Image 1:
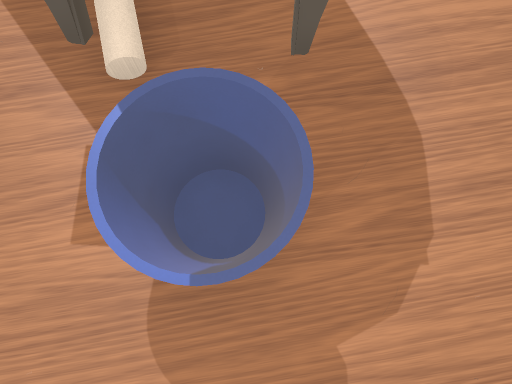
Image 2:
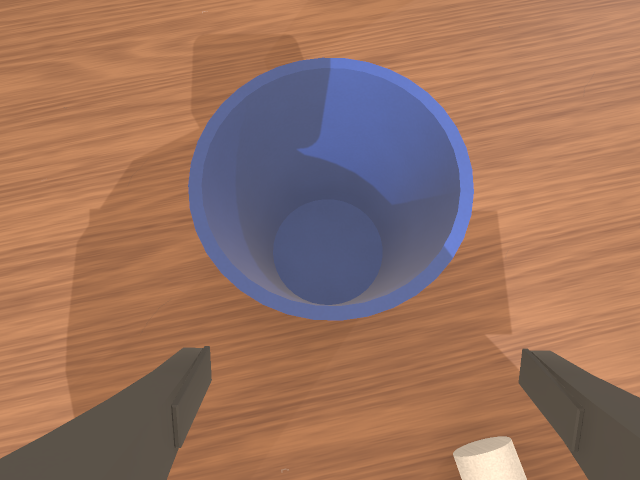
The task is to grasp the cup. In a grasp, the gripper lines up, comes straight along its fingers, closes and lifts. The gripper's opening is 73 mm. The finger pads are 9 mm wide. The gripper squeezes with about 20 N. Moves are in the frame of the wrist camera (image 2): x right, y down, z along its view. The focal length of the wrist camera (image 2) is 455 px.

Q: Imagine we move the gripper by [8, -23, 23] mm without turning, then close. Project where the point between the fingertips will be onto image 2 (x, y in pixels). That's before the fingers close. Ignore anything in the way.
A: [384, 262]

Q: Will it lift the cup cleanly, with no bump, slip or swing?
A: No.

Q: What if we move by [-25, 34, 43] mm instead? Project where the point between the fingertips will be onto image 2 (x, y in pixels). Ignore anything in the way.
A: [276, 432]

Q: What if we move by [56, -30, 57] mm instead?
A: [504, 239]
